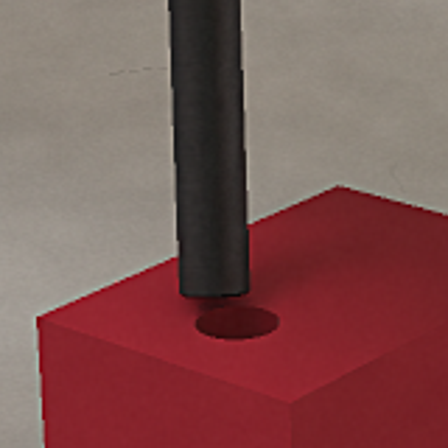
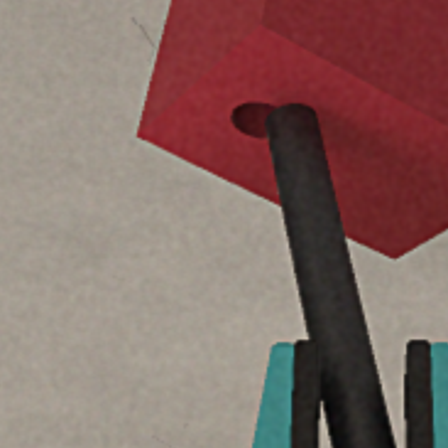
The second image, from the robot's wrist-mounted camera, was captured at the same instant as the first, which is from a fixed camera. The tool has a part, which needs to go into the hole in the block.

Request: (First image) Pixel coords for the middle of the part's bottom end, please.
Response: (214, 295)
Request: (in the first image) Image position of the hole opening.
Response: (237, 322)
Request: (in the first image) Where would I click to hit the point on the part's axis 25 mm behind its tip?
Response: (204, 12)
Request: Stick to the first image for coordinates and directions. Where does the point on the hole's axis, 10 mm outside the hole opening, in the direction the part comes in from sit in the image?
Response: (233, 215)
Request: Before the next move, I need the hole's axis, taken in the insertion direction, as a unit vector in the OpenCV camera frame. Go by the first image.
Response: [0.02, 0.94, 0.35]
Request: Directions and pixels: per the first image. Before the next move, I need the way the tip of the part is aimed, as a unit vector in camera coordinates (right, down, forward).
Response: [0.03, 1.00, 0.06]
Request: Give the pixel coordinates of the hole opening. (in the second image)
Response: (260, 120)
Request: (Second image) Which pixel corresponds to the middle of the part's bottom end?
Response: (290, 118)
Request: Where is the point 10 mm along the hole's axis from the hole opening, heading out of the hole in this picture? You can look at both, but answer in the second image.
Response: (248, 189)
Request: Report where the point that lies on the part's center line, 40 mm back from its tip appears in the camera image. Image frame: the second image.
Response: (358, 422)
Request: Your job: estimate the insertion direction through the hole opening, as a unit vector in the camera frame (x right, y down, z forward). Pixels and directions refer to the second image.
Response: [0.09, -0.73, 0.67]
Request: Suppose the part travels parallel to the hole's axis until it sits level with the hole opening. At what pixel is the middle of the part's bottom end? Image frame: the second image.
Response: (291, 112)
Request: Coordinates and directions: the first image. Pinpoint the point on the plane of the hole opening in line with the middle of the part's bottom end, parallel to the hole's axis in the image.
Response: (215, 305)
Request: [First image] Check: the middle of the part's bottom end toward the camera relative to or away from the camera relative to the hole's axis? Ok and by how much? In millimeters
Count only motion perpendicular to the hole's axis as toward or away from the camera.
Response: away, 4.1 mm
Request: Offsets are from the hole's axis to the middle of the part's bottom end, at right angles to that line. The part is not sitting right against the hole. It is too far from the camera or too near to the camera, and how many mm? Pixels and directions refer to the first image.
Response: Too far from the camera, by 4.1 mm.
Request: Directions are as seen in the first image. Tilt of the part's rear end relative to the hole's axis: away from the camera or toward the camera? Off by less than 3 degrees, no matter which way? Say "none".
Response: away
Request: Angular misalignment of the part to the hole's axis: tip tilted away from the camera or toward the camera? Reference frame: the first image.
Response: toward
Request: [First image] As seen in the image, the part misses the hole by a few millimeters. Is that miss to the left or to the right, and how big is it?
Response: To the left, 1.9 mm
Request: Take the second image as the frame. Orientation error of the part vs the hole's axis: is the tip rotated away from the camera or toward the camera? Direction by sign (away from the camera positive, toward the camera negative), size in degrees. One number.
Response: 5
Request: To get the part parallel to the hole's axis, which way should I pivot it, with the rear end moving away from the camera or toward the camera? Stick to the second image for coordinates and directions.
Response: away
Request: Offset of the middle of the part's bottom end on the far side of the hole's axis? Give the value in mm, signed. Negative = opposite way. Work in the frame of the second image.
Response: -2.8
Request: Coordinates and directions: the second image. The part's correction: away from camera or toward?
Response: Away from the camera.
